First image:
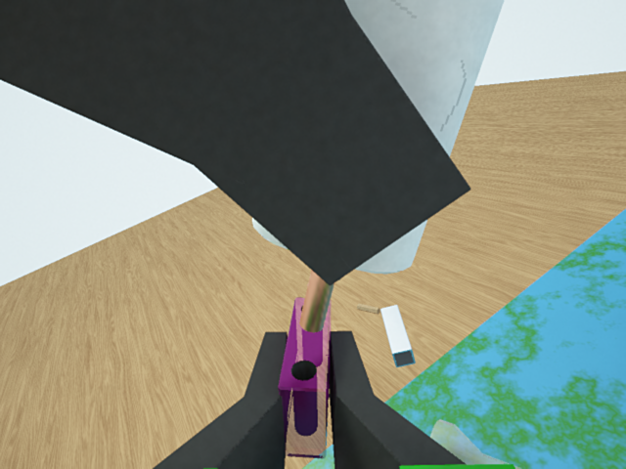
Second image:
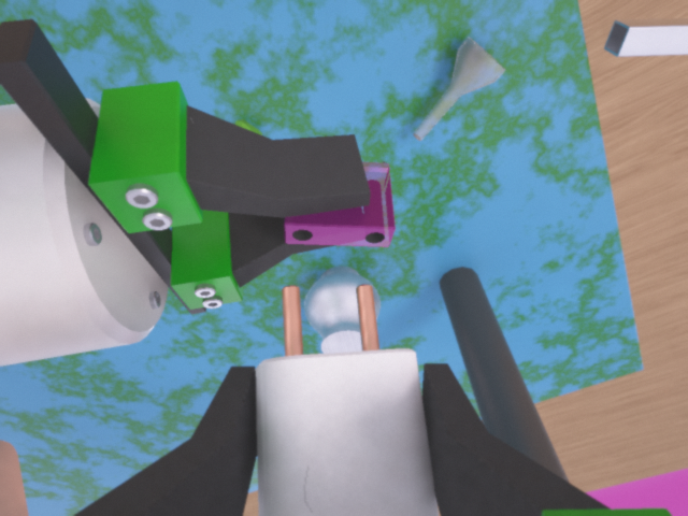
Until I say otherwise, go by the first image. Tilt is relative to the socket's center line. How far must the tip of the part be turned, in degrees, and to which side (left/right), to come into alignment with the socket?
12 degrees, right

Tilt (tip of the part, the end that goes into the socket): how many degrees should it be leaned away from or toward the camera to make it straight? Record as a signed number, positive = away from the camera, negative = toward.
4°

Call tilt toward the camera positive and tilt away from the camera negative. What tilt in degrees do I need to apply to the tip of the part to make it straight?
-4°

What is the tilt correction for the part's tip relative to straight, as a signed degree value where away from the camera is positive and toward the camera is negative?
+4°

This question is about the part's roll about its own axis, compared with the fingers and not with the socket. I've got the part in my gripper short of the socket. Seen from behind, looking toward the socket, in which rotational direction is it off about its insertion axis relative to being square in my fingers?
Clockwise

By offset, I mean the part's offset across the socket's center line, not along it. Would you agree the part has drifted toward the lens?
Yes

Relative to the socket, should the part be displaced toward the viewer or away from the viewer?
Away from the viewer

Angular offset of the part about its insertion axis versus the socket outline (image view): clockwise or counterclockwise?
clockwise

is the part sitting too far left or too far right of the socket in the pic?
too far right

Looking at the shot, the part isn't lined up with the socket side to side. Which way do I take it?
Left
